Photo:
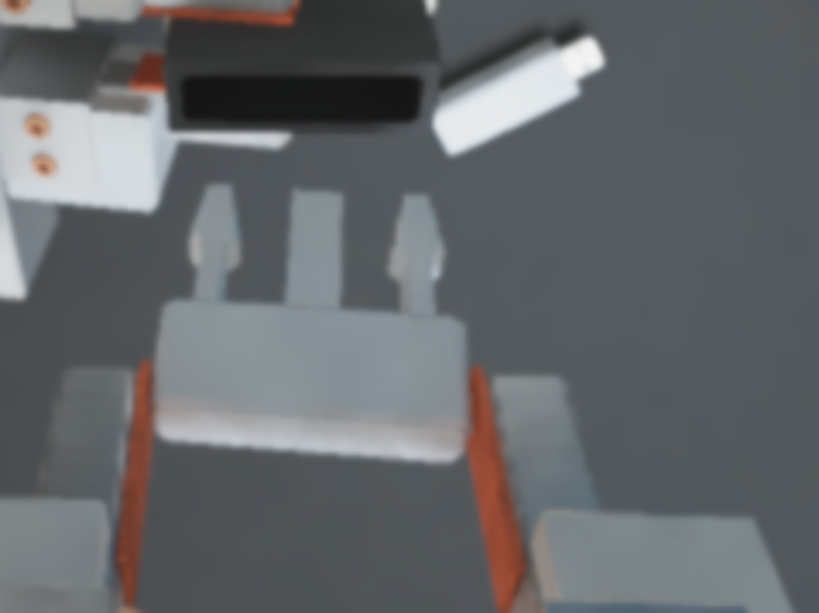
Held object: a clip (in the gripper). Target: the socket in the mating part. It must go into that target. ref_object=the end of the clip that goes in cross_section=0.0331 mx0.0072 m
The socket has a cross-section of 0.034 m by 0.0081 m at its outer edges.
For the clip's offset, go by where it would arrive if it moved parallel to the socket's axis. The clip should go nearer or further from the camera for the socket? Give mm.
Nearer, 9.2 mm.

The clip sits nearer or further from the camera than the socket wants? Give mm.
Further, 9.2 mm.

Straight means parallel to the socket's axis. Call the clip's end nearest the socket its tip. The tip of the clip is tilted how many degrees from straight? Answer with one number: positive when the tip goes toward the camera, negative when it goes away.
+9.6°

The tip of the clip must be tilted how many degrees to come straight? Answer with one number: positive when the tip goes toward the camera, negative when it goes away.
-9.6°

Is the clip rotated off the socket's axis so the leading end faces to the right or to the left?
Right

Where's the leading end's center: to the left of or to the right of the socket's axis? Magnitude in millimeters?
1.3 mm right

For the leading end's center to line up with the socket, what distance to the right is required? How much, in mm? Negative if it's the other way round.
-1.3

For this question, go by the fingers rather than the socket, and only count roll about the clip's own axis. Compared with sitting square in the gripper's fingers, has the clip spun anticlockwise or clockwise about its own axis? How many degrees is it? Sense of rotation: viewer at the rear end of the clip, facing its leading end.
0.3° anticlockwise

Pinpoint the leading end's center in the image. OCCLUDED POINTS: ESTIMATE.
(316,206)

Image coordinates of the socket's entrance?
(300,99)

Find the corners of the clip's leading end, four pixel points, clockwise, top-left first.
(208,183), (429,195), (422,228), (210,216)

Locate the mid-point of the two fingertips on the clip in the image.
(308,388)

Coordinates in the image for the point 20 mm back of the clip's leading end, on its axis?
(311,330)

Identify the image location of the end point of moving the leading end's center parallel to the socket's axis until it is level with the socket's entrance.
(313,149)

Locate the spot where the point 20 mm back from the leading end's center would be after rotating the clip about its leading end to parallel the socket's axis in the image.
(323,314)
